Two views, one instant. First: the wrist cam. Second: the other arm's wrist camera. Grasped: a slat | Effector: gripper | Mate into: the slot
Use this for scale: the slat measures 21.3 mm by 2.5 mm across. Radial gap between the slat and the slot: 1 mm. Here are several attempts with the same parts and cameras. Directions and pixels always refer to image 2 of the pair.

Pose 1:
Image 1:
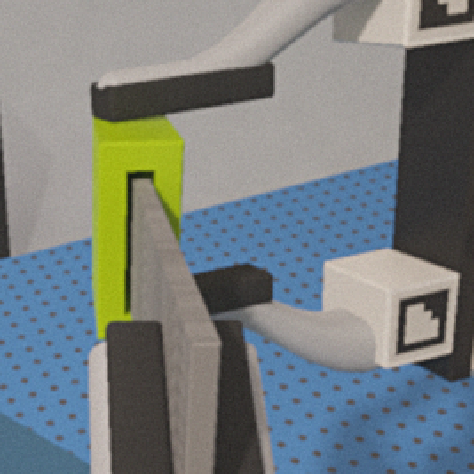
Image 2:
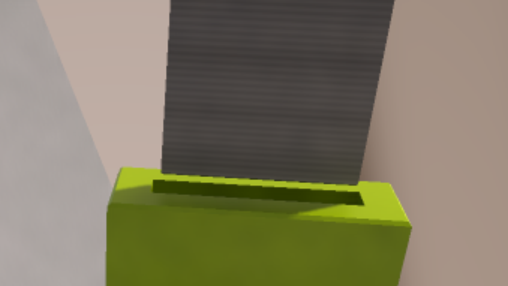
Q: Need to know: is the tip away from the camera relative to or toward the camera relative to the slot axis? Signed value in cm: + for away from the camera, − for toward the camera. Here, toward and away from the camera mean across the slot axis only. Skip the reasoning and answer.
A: 0.00
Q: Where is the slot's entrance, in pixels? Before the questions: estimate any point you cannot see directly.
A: (255, 192)
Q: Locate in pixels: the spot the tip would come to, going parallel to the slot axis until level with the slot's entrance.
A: (255, 192)

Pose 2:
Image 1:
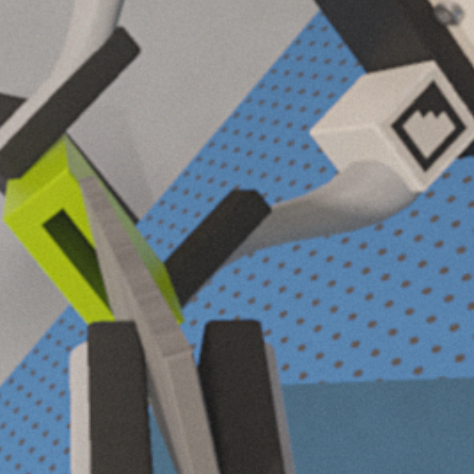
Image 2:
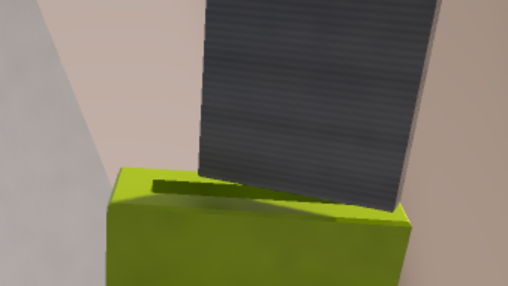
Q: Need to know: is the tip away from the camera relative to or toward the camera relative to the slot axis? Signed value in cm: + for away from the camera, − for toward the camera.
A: -0.35
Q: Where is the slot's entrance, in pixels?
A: (255, 192)
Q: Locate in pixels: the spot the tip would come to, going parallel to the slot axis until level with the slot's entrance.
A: (292, 206)

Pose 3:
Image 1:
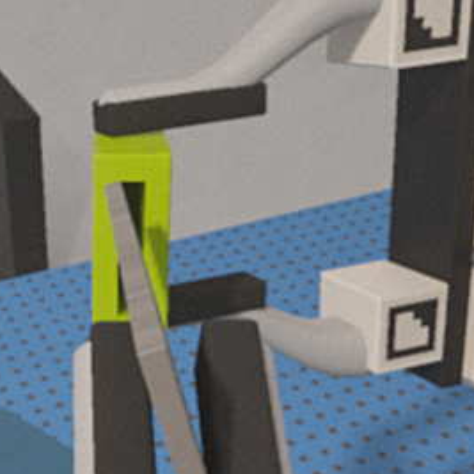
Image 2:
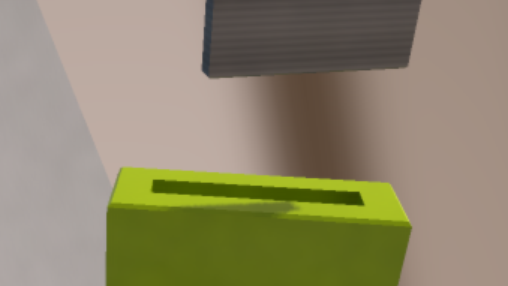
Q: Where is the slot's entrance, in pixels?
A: (255, 192)
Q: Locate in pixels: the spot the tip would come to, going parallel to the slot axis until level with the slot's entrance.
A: (287, 193)
